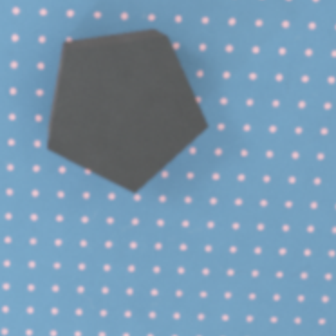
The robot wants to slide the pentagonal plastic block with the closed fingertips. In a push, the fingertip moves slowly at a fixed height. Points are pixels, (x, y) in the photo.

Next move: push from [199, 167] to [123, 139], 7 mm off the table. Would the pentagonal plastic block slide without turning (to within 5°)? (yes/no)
no
